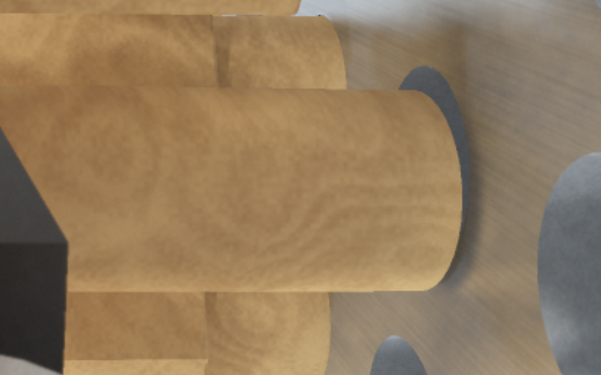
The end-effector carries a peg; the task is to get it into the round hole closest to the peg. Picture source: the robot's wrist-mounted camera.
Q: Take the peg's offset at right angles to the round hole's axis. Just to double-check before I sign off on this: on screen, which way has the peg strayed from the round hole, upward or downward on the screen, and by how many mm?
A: Downward, 3 mm
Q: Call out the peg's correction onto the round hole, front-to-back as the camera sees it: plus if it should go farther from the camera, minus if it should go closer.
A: +1 mm
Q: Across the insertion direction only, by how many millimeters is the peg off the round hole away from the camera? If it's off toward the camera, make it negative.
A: -1 mm
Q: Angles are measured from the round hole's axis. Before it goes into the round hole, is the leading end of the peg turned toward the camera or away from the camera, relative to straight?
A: away
